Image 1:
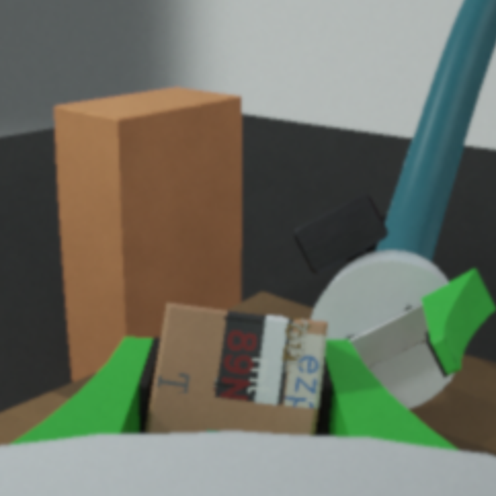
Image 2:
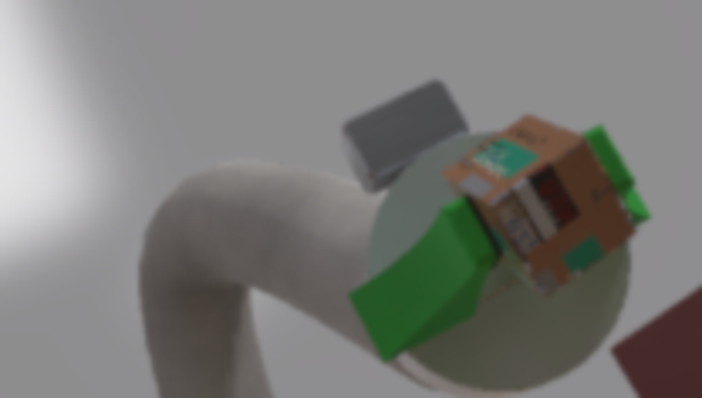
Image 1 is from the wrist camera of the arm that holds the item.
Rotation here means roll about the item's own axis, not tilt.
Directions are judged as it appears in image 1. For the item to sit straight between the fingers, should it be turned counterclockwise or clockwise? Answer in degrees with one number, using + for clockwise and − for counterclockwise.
-7
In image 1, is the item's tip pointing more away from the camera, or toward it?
Away
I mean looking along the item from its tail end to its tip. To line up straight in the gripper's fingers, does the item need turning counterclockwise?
Yes
